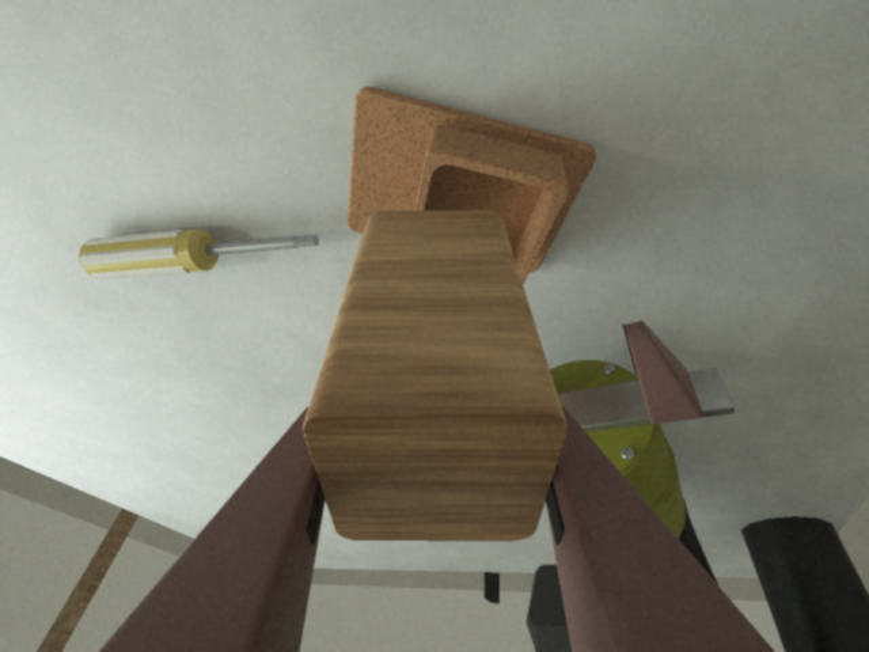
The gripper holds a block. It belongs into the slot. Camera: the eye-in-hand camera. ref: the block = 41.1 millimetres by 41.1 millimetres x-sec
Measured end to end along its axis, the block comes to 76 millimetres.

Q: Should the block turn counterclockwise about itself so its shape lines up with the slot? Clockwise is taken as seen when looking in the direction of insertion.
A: No
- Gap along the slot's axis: 29.5 mm
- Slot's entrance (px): [479, 230]
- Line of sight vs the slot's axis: 34 deg
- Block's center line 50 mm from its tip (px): [434, 382]
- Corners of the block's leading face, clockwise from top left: [364, 210], [504, 209], [492, 320], [377, 321]
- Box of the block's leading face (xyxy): [364, 209, 504, 321]
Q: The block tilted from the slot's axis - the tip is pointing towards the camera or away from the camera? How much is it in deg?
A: Away, 9 deg
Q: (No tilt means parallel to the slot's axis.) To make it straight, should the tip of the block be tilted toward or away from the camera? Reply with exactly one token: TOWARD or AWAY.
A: TOWARD
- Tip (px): [434, 270]
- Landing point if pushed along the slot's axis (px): [442, 220]
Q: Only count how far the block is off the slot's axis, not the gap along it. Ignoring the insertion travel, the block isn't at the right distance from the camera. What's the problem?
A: It's too close to the camera.
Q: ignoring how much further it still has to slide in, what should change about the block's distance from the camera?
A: make it farther
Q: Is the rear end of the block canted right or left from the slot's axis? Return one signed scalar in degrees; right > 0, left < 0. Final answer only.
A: 5
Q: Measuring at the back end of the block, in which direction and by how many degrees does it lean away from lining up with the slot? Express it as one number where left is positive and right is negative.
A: -5°
